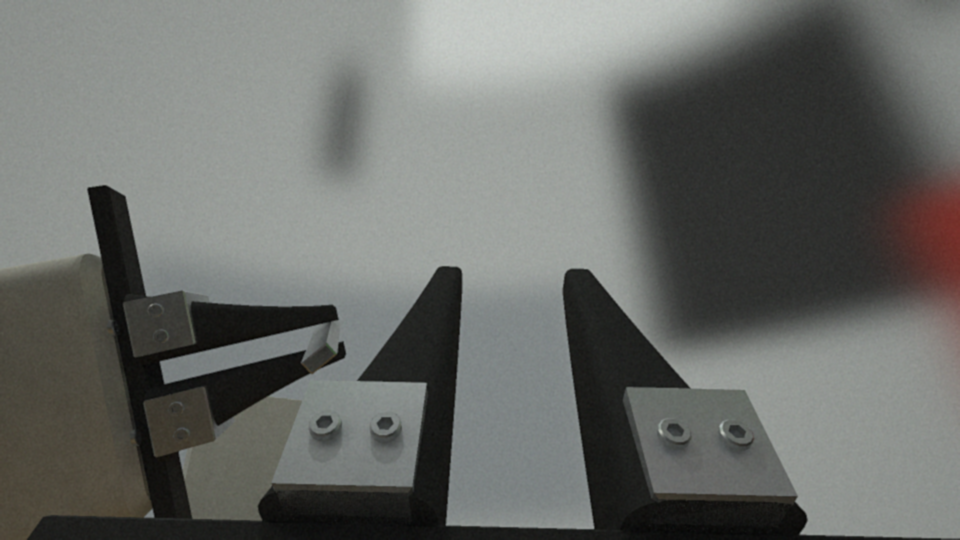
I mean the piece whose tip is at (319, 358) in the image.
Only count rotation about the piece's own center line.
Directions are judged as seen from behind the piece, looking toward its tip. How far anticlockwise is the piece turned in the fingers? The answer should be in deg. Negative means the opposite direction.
-27
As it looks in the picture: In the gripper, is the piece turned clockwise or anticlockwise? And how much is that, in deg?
Anticlockwise, 27 deg
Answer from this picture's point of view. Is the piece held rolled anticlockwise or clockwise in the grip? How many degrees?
Anticlockwise, 27 deg
